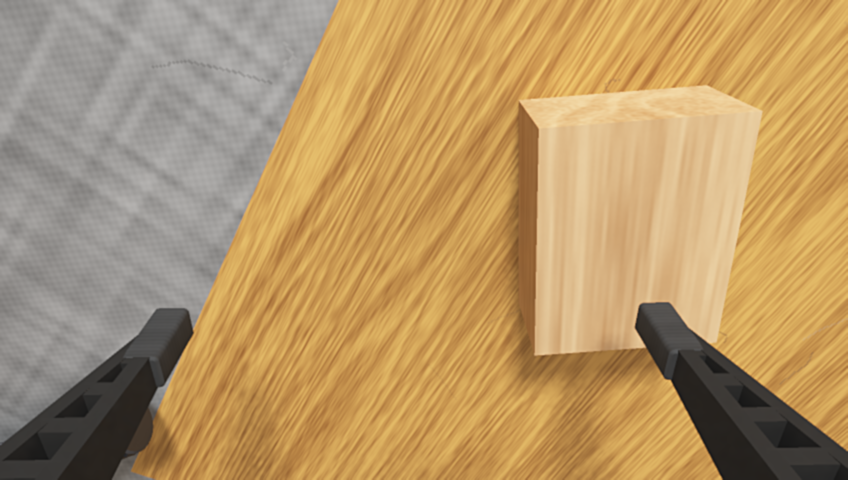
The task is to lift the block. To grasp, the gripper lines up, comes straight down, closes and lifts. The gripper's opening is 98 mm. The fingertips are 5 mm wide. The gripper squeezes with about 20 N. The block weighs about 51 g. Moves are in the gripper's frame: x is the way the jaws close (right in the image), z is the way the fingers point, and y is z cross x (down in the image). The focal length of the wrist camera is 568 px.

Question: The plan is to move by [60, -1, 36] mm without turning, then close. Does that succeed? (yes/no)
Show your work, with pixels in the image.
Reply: Open fingertips: [454, 237] and [804, 234]
Their height above the table: 11 mm
Way in: clear.
The fingers overlap it by 16 mm from their tips.
Width at the pads: 49 mm
Once gripped, the pads press on it about 5° from head-on.
Weight: about 51 g
Center of mass: [618, 223], 5 mm horizontally from the middle of where it's gripped
The pads can hold that.
Answer: yes
